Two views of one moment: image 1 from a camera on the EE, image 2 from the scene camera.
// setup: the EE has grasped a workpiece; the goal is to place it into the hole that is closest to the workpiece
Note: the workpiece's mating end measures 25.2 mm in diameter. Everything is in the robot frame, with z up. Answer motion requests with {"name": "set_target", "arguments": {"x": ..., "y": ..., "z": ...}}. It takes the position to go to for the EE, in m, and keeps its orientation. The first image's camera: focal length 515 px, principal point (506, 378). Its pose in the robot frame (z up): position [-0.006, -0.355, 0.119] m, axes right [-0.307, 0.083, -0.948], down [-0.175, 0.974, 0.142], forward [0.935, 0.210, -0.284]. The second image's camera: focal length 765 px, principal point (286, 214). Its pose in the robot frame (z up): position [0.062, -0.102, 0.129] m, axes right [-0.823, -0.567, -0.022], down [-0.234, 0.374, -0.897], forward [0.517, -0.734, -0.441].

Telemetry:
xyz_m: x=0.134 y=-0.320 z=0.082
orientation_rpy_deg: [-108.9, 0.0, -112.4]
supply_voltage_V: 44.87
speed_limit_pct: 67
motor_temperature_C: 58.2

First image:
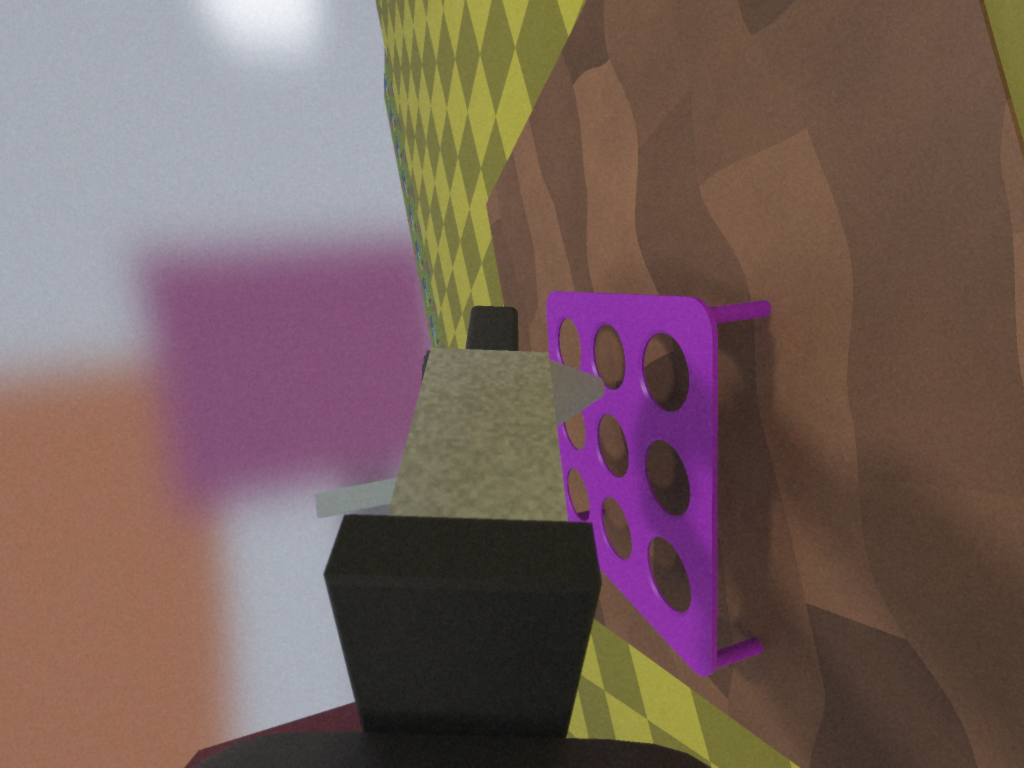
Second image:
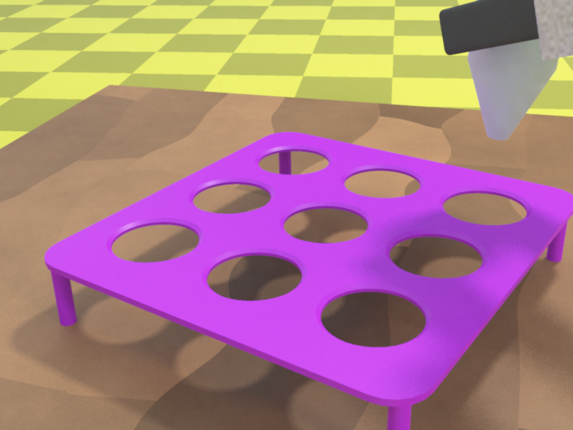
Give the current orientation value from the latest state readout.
[-108.9, 0.0, -112.4]
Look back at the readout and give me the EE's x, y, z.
x=0.134 y=-0.320 z=0.082
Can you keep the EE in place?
{"name": "set_target", "arguments": {"x": 0.134, "y": -0.320, "z": 0.082}}
